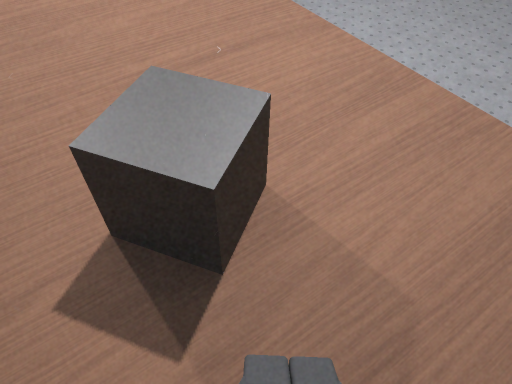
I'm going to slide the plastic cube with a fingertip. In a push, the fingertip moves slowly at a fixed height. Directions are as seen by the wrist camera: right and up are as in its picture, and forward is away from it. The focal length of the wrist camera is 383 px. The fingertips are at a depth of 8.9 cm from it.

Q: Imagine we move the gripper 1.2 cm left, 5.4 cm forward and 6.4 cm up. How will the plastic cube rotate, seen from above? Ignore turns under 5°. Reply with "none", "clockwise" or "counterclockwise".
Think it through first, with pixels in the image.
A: The push goes from (287, 372) to (244, 134).
In the image, it goes mostly up.
The center of mass is at (186, 168). Projected to the push's height, it's at (182, 144).
The push's line passes right of the center of mass.
Pushing up, right of the center of mass, turns it counterclockwise.
Answer: counterclockwise
